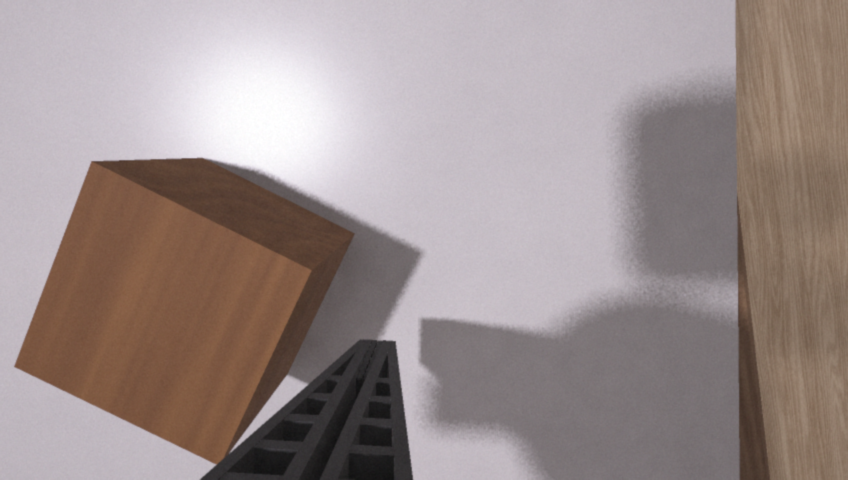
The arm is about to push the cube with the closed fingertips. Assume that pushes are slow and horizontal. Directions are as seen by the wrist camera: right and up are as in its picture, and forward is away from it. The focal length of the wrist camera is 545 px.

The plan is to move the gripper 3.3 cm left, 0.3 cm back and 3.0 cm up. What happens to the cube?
It slides, and turns counterclockwise by about 35° (seen from above).
